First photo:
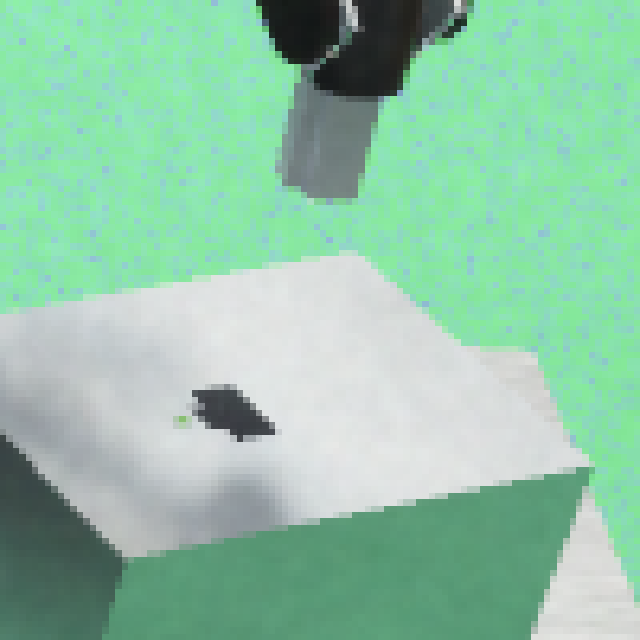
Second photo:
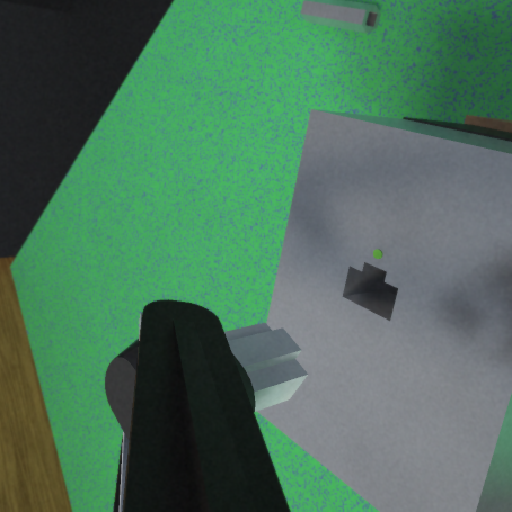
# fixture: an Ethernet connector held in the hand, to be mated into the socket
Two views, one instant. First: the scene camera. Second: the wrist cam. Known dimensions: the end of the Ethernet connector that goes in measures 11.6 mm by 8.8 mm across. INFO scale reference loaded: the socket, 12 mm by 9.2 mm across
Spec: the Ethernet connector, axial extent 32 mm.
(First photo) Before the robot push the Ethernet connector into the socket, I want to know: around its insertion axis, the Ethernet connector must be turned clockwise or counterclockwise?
Counterclockwise
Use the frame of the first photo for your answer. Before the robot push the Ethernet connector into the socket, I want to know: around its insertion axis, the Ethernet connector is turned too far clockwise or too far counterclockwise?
Too far clockwise
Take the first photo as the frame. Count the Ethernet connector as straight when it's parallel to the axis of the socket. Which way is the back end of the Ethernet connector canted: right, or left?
It's canted left.
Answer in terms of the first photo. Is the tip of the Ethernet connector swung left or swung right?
It's swung right.
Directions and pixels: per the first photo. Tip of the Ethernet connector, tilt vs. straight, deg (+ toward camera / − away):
2°
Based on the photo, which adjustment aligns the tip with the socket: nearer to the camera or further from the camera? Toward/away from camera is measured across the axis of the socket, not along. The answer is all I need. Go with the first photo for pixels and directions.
nearer
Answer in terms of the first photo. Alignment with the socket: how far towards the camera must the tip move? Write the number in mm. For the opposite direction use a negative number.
9
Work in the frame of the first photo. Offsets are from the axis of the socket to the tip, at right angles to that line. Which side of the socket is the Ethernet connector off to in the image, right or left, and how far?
Right, 2 mm
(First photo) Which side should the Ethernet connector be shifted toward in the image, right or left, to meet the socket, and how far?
Left, 2 mm
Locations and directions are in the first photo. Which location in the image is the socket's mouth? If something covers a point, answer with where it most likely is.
(234, 412)
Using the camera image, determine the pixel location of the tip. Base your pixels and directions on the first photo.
(320, 181)
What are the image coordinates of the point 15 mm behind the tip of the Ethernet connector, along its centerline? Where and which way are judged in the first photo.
(347, 70)
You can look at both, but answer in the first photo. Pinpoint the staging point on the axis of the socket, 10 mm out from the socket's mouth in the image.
(254, 345)
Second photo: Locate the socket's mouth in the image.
(369, 292)
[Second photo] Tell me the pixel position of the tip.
(278, 359)
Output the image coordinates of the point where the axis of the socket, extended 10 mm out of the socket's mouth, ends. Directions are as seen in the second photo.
(337, 297)
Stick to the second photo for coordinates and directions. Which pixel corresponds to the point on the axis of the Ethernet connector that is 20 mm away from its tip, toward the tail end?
(193, 384)
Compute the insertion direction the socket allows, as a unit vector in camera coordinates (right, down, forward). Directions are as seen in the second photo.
[0.82, 0.01, 0.58]
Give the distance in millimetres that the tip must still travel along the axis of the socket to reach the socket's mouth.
30 mm
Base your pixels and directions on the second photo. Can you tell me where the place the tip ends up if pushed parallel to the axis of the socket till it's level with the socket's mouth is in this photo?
(381, 335)
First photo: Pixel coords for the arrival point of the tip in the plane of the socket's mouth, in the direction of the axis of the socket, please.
(258, 384)
